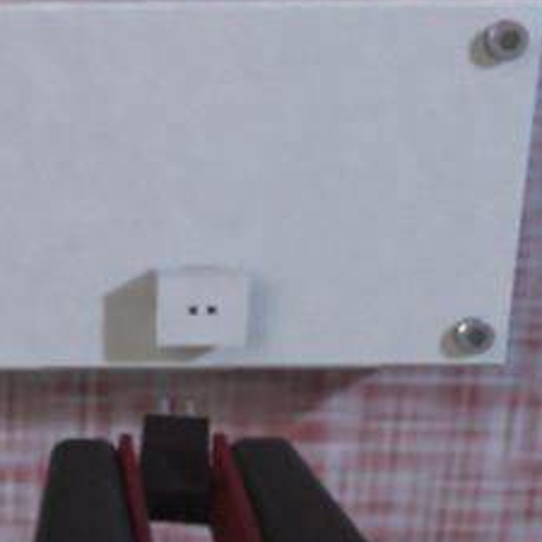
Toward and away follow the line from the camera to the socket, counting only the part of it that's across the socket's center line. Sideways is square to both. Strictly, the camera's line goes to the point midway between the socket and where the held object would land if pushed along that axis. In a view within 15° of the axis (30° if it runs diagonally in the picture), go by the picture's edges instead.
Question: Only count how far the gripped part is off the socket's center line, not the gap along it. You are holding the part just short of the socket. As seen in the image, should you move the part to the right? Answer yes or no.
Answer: Yes
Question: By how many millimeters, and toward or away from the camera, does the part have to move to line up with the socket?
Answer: 8 mm away from the camera.
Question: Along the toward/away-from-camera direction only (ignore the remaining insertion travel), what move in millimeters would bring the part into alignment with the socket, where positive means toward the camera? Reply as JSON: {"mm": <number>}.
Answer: {"mm": -8}
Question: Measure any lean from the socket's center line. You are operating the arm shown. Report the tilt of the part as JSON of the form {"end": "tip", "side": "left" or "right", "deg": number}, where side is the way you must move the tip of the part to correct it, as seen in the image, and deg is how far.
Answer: {"end": "tip", "side": "left", "deg": 9}
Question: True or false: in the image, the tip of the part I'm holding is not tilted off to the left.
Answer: True
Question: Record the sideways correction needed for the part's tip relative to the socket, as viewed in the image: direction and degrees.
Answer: Left, 9°
